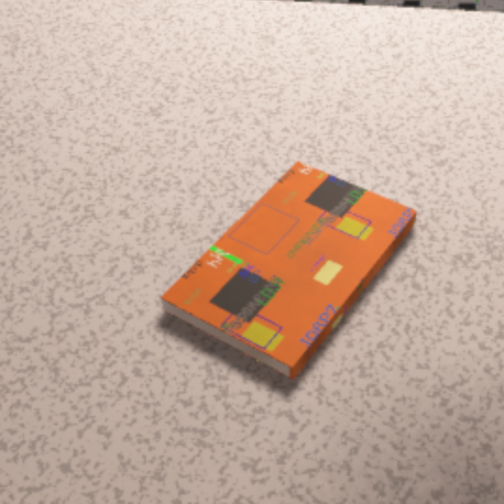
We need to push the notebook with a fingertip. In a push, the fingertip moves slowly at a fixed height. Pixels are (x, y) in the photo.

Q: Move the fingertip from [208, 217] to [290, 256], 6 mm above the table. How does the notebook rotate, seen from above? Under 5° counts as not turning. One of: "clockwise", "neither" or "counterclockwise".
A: neither

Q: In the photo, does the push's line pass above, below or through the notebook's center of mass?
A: Through it

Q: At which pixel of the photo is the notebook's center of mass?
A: [295, 258]
